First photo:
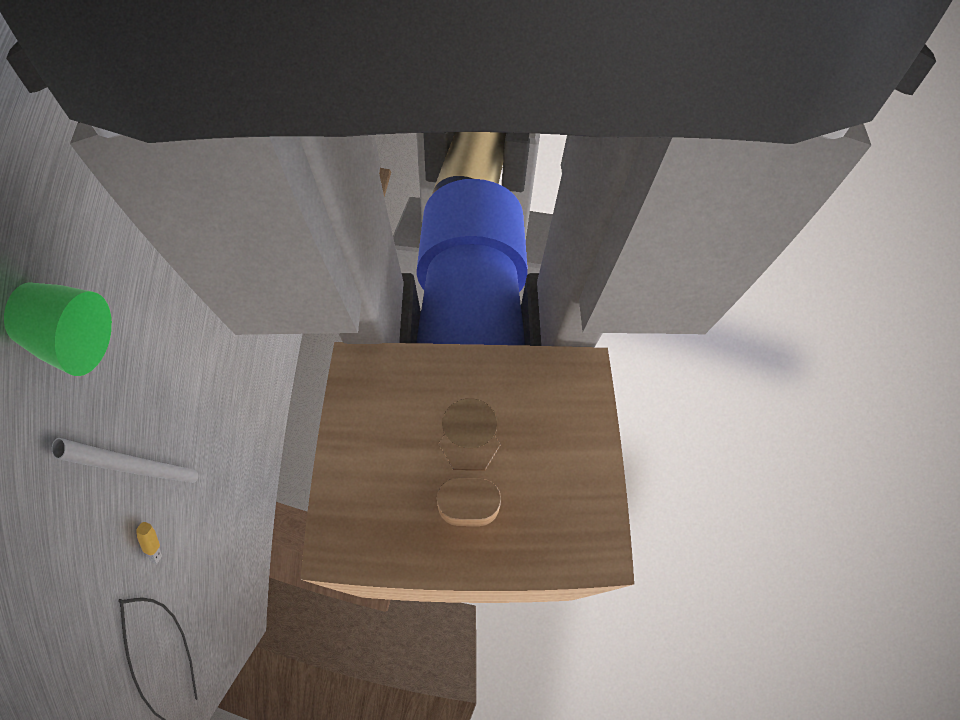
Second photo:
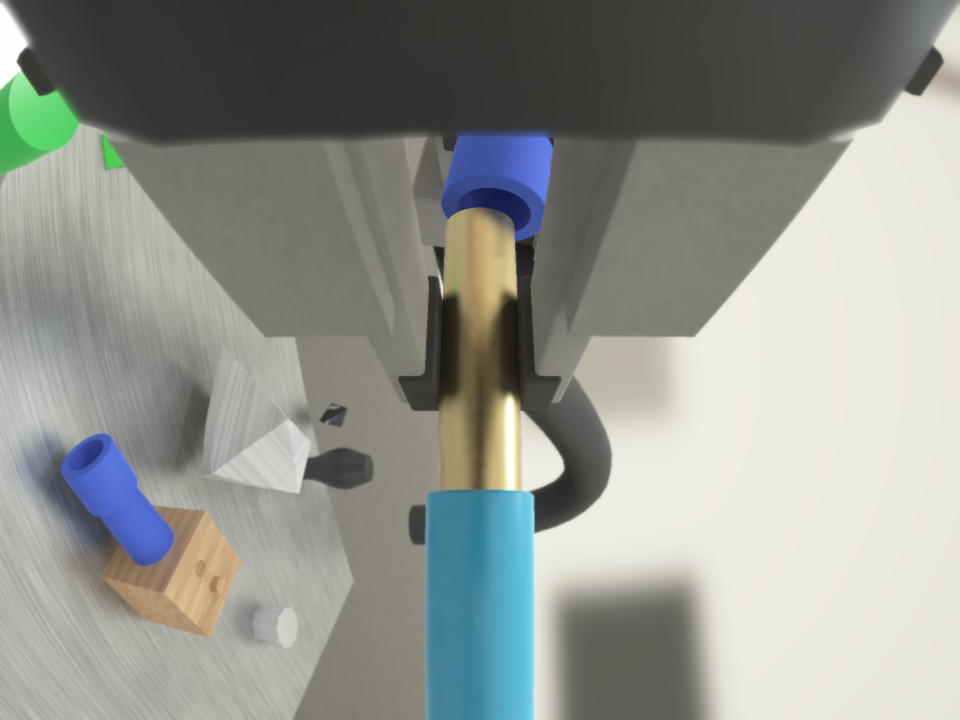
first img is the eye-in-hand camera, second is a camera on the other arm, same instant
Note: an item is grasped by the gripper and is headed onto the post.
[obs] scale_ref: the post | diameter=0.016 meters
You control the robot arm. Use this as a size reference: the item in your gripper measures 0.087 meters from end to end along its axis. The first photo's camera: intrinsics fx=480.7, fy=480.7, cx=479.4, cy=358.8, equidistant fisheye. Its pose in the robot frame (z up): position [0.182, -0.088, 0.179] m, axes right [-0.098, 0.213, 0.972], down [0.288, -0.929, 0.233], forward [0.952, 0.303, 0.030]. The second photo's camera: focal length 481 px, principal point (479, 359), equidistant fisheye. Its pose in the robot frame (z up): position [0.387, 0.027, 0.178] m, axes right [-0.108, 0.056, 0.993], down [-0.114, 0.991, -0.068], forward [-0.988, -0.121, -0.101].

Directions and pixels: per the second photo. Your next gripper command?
Swing the item's tail end 9° left, pivoting on its leading end. Shift the item 3.3 mm left and 2.2 mm away from the camera. Then guide it straight on.

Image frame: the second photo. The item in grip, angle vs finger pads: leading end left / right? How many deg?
1° right
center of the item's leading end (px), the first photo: (473, 217)
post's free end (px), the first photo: (462, 200)
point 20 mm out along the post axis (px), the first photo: (447, 256)
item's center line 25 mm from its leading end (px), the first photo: (471, 293)
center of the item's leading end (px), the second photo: (494, 212)
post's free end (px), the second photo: (479, 228)
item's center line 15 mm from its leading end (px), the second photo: (502, 165)
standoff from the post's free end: 3.2 mm
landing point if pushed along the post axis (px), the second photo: (494, 222)
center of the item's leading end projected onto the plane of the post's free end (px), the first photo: (475, 209)

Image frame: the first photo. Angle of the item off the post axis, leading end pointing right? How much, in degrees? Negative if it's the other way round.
-9
